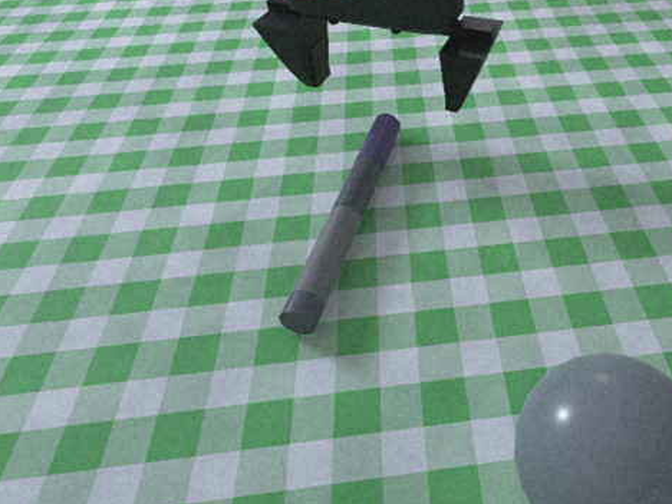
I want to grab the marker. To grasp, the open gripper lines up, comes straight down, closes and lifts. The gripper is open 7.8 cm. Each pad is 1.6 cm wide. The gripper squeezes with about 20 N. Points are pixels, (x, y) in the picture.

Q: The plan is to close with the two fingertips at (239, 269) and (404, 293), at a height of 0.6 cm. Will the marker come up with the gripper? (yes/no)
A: yes
